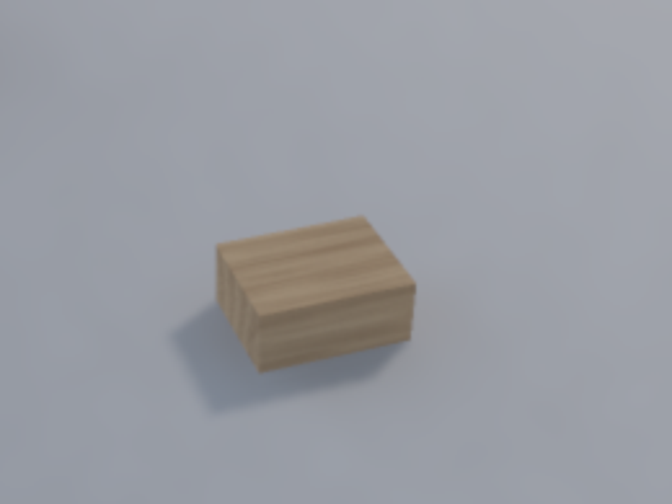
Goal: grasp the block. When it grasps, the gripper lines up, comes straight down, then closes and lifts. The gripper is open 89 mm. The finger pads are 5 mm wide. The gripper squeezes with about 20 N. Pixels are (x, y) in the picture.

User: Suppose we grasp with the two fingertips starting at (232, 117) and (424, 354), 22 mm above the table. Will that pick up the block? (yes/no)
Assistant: no
